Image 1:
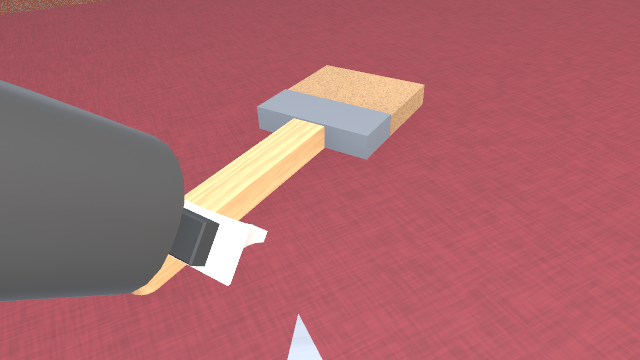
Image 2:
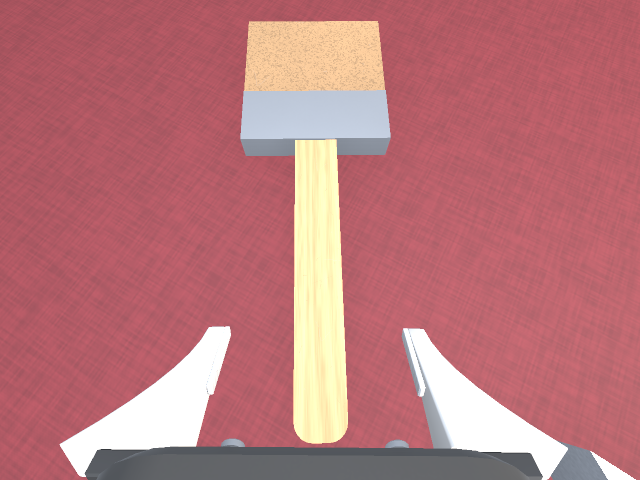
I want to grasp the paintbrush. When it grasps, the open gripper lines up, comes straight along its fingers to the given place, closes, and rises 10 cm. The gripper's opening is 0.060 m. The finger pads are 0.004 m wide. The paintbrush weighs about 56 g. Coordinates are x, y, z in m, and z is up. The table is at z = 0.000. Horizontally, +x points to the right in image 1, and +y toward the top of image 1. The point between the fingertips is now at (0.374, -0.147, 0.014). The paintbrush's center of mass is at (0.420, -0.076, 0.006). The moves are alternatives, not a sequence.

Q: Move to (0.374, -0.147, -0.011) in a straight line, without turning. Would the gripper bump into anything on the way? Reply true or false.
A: true

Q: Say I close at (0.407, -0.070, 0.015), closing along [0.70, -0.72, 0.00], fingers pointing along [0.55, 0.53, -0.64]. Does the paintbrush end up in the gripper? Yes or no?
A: No

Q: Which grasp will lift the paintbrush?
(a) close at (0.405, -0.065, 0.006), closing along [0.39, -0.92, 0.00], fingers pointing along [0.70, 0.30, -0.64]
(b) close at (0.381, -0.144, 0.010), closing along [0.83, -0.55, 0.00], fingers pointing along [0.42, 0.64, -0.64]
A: (b)

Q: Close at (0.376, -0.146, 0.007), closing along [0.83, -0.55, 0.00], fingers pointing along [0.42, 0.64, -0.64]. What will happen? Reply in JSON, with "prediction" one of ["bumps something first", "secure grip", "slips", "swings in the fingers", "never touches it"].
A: {"prediction": "secure grip"}

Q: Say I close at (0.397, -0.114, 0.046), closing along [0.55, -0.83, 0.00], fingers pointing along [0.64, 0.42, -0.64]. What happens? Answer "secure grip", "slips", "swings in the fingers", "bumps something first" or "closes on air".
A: closes on air

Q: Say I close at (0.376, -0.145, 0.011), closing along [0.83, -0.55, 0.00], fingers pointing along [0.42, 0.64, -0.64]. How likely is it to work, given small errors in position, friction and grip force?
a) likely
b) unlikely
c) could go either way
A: a
